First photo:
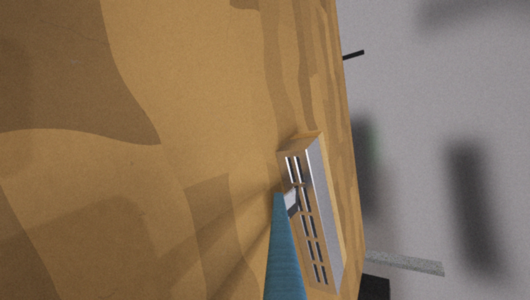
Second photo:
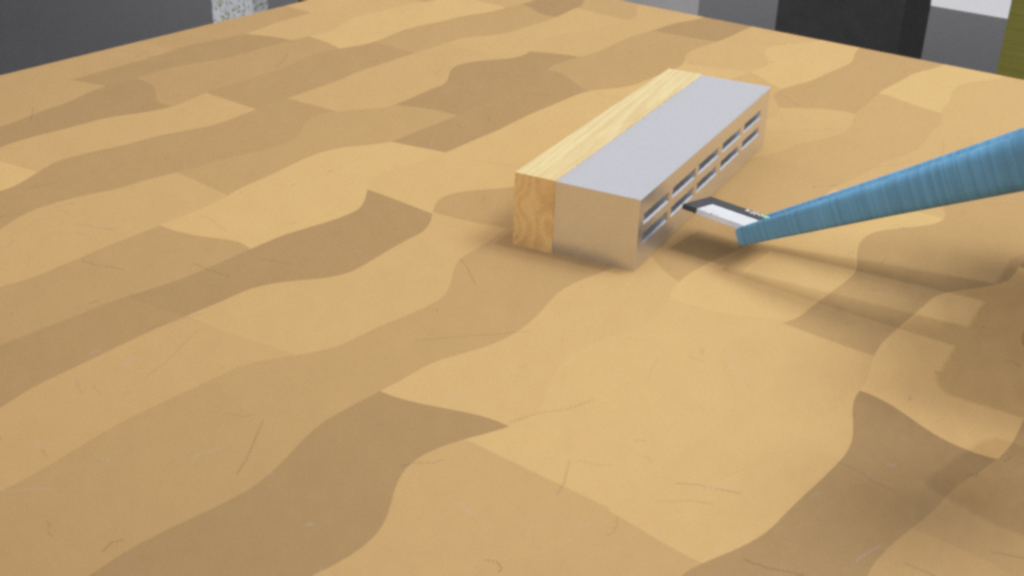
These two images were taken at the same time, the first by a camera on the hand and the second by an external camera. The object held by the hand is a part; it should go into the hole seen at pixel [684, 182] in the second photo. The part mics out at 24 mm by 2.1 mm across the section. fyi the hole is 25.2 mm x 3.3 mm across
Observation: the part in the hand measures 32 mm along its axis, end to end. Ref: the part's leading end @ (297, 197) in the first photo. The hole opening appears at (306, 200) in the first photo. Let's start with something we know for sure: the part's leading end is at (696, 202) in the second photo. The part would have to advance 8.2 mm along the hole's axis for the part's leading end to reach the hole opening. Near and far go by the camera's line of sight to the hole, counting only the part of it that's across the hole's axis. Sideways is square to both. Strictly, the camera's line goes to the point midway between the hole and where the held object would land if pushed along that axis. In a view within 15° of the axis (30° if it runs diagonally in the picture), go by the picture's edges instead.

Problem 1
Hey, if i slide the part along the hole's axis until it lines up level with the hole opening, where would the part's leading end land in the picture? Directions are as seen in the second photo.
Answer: (677, 198)
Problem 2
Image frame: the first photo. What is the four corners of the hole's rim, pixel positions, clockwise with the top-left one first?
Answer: (302, 187), (305, 188), (311, 211), (307, 211)
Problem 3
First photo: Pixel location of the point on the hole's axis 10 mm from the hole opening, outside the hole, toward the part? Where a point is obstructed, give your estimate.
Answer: (303, 206)
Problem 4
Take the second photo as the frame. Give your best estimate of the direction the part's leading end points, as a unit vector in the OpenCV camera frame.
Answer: [-0.79, -0.34, 0.50]
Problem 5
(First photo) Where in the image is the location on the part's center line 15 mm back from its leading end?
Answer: (289, 205)
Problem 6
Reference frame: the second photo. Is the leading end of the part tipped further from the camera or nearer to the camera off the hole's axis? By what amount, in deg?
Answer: Further, 7.4°
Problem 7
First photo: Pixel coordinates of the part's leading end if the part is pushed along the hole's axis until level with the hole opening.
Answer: (300, 193)
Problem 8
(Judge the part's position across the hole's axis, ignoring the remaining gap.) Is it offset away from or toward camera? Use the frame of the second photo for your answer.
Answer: Toward
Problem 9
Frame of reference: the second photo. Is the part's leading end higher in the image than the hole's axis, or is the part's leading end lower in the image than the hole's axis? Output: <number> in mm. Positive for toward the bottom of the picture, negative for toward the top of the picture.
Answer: 7
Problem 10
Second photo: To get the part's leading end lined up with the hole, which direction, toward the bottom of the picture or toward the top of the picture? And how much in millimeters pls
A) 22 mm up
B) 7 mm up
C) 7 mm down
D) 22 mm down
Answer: B
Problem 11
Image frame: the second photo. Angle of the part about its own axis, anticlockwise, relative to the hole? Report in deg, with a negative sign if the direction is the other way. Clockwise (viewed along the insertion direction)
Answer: -10.2
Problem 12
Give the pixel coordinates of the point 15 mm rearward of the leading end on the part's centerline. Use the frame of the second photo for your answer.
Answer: (729, 213)
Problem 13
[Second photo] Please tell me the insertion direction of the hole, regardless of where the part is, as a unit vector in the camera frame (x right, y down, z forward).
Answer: [-0.88, -0.23, 0.41]
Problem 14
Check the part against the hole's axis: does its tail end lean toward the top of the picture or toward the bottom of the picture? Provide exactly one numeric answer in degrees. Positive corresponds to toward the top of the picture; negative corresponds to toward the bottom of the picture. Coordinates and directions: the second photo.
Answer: -6.5
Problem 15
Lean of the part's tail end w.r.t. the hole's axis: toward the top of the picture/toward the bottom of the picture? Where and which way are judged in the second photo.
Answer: Down
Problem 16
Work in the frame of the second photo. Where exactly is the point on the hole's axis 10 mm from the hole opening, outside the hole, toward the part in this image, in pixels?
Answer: (707, 187)
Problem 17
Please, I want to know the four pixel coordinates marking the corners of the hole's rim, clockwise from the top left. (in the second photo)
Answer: (673, 189), (695, 169), (694, 176), (672, 196)
